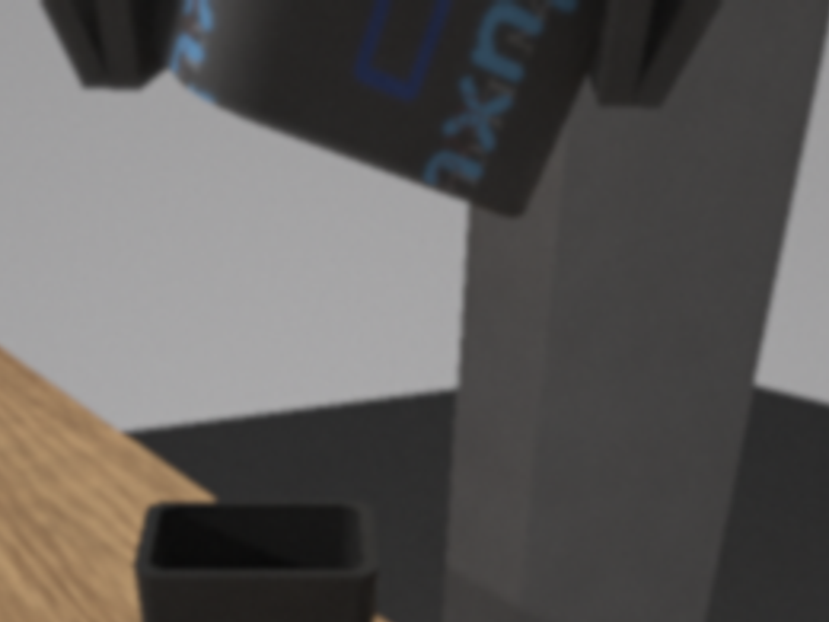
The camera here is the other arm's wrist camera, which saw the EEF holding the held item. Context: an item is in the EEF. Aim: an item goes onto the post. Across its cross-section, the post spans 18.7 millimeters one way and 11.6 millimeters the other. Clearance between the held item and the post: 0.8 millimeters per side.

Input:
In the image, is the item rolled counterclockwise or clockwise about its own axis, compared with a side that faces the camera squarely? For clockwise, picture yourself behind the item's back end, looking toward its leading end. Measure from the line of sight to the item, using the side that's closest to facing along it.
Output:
Counterclockwise
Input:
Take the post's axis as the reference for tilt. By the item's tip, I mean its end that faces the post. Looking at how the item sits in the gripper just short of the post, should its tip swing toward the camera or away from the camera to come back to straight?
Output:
Its tip should swing 3.1° away from the camera.
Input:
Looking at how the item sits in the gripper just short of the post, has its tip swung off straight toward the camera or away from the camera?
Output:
Its tip has swung 3.1° toward the camera.
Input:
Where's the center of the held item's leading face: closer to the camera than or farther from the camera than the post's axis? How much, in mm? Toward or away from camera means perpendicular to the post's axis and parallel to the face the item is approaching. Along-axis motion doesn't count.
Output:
0.1 mm farther
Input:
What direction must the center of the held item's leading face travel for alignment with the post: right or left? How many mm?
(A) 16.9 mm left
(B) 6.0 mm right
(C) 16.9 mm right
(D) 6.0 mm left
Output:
D
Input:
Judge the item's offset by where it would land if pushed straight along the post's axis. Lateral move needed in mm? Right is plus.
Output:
-6.0 mm
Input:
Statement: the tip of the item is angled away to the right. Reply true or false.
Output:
false
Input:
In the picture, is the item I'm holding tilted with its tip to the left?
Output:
Yes
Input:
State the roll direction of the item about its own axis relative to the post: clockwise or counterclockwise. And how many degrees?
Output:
19.5° counterclockwise
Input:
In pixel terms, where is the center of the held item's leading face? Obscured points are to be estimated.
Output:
(338, 132)
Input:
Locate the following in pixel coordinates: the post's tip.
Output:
(257, 536)
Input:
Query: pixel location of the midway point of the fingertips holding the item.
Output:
(375, 75)
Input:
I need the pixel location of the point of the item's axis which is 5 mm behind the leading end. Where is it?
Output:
(369, 38)
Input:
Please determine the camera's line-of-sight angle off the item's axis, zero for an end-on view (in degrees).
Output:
83.2
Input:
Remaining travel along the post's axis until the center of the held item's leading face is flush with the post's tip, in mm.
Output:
27.5 mm
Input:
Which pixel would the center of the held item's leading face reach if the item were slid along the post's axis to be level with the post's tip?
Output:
(333, 534)
